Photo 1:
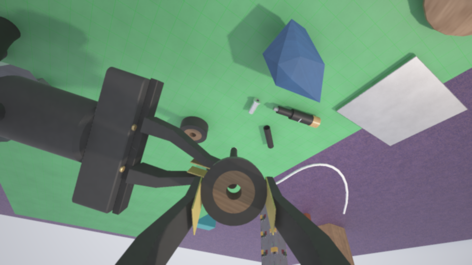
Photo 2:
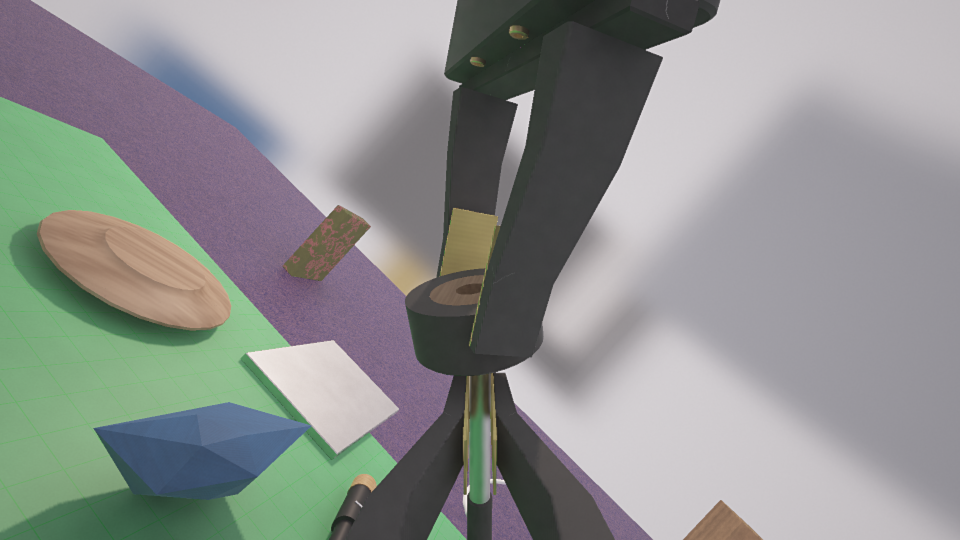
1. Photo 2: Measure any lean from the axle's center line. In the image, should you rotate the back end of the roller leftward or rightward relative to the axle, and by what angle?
Rightward, 8°
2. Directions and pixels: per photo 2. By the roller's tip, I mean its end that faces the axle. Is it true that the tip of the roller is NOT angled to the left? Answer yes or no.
yes
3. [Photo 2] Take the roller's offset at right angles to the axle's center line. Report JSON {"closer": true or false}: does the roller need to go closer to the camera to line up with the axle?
{"closer": true}
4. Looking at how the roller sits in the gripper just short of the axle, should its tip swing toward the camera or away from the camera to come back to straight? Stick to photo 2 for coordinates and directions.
Its tip should swing 2° toward the camera.
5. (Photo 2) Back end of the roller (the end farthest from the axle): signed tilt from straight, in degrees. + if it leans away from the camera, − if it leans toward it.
-2°
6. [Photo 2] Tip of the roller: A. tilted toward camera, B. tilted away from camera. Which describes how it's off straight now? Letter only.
B
